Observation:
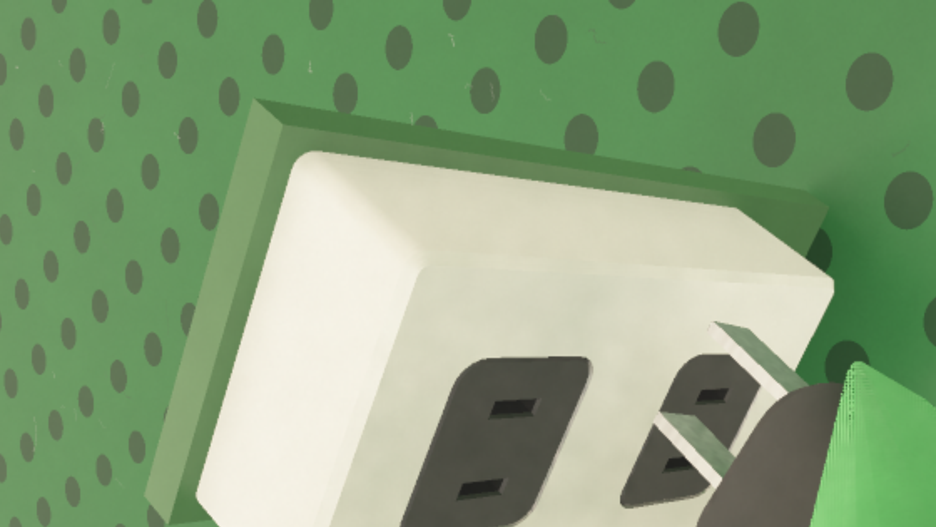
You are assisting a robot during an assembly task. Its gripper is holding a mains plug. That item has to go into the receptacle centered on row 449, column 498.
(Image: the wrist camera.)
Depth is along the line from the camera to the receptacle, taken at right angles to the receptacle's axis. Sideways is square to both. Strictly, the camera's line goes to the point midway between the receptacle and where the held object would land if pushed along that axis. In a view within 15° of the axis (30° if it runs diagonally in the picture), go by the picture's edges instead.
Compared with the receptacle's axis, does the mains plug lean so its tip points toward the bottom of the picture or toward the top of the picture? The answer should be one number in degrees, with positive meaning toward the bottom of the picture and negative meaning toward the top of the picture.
-5
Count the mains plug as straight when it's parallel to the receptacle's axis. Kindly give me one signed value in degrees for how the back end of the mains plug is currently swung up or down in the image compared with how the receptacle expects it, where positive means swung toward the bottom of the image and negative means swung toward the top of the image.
+5°
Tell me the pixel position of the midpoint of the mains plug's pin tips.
[698, 373]
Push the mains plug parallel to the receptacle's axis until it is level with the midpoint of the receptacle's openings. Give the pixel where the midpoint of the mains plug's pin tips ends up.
[585, 279]
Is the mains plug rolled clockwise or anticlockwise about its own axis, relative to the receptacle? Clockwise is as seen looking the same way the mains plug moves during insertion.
clockwise
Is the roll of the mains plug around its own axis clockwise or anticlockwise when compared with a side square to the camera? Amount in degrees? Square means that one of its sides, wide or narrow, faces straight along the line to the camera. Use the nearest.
23° anticlockwise
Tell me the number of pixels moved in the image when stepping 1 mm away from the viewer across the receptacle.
4.8
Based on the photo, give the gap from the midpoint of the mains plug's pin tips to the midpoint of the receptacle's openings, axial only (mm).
21.2
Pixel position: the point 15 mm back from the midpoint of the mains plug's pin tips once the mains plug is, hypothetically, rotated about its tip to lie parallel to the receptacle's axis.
[787, 447]
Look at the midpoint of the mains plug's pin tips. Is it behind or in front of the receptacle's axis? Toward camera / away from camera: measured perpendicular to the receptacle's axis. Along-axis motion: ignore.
in front
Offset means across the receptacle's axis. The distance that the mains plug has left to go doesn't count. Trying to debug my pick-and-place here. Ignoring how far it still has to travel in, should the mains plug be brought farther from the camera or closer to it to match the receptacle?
Farther
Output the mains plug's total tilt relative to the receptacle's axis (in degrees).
5
